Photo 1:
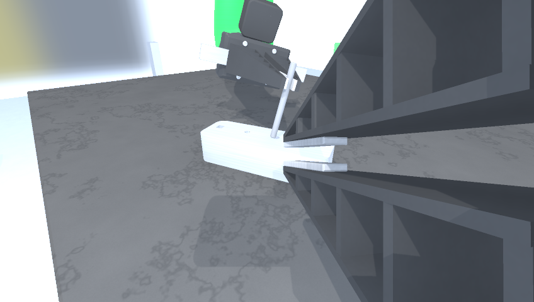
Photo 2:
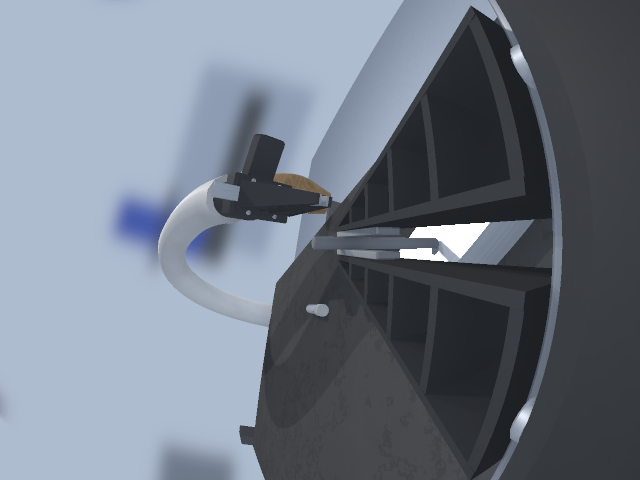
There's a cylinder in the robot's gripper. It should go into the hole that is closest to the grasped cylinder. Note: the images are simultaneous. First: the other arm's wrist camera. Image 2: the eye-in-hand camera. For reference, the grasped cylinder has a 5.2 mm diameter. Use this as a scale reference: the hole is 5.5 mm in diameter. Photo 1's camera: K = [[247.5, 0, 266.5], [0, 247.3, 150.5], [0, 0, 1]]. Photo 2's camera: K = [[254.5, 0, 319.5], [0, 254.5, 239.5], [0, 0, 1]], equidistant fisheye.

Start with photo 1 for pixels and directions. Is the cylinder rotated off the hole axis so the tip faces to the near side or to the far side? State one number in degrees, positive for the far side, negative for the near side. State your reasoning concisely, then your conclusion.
If it were straight, the cylinder would be seen about 65° from end-on
It's seen about 70° from end-on
Its back end leans 70 - 65 = 5° to the far side, so its tip points to the near side
=> -5
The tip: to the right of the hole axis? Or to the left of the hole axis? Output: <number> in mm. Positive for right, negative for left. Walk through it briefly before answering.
Tip at [272, 136], hole at [276, 137]
Gap along the axis ≈ 0.7 mm
Pushed straight in, it lands at [272, 137]
Its miss has a component of 3.6 px left
Scale that way ≈ 1.13 px/mm
Offset = 3.6 / 1.13 = 3.2 mm
=> -3.2
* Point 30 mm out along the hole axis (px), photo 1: [277, 104]
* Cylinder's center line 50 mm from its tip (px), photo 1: [288, 80]
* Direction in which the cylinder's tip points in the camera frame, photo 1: [-0.25, 0.88, 0.40]
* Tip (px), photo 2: [436, 243]
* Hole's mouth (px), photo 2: [435, 249]
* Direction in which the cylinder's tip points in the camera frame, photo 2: [0.96, 0.01, 0.26]
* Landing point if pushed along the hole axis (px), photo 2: [437, 243]
